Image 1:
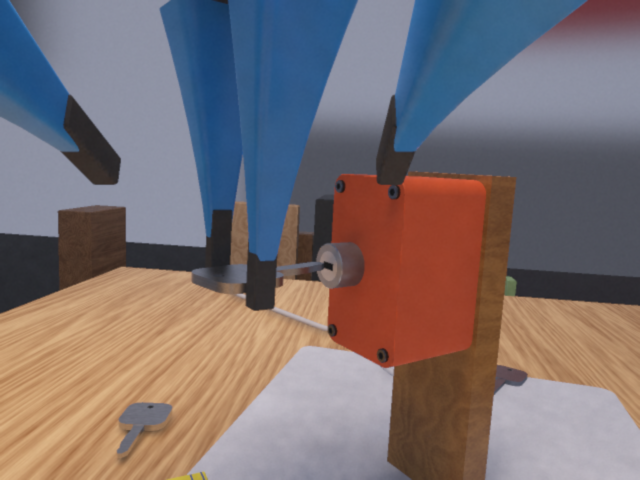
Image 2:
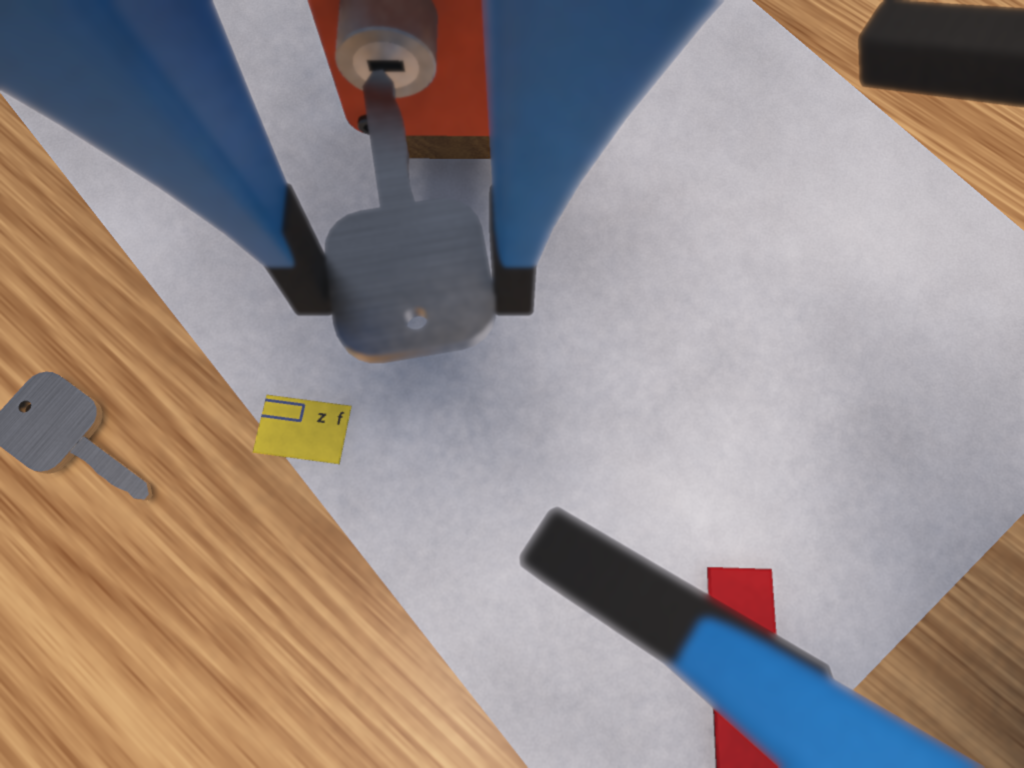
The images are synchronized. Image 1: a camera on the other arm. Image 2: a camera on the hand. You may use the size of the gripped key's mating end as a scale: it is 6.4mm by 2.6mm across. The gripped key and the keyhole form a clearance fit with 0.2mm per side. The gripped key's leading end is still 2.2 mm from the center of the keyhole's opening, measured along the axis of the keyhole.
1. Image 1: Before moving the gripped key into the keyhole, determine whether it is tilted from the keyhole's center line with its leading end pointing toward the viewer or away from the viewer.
Away
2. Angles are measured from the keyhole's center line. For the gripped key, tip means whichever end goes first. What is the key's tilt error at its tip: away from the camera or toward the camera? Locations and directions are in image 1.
The tip is off by 10° away from the camera.
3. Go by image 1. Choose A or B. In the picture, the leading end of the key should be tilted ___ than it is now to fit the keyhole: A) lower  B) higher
A
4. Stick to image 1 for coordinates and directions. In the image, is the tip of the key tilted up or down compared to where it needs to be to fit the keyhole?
up
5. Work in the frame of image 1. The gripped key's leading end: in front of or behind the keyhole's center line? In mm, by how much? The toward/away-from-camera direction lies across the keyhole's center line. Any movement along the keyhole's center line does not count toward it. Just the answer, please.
Behind, 1.2 mm
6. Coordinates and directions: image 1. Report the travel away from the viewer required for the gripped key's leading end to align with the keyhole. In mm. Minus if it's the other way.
-1.2
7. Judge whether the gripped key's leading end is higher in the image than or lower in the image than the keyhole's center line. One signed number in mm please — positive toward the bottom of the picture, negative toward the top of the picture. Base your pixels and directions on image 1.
-0.4
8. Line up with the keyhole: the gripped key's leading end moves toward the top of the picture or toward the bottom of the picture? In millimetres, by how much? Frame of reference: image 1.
Down, 0.4 mm
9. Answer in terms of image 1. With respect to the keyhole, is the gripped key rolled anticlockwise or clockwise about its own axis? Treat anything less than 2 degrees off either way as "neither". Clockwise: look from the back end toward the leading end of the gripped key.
neither
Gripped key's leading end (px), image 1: (322, 265)
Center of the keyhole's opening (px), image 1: (328, 266)
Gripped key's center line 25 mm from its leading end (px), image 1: (276, 272)
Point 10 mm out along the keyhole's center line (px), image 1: (308, 267)
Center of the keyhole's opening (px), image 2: (386, 65)
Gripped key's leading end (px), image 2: (378, 75)
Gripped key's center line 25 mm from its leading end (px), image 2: (396, 189)
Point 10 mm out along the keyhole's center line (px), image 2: (383, 110)
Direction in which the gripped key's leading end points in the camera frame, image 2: [-0.18, -0.94, 0.29]
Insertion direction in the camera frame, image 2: [0.00, -0.96, 0.29]
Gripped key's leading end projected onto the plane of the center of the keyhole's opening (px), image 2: (379, 65)
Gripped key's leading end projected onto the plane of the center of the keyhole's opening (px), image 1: (326, 265)
